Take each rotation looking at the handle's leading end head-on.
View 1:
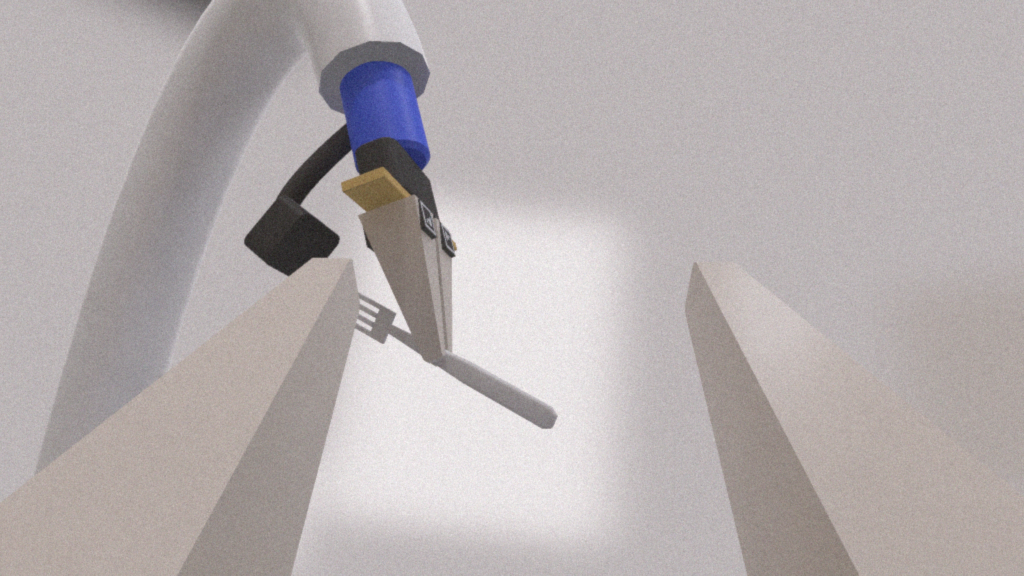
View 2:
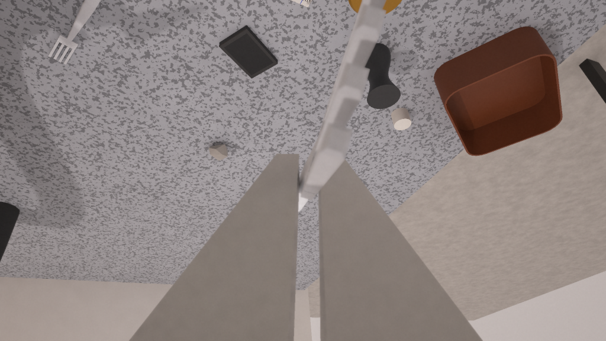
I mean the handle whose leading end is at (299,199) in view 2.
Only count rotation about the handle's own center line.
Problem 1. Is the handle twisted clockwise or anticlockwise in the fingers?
anticlockwise
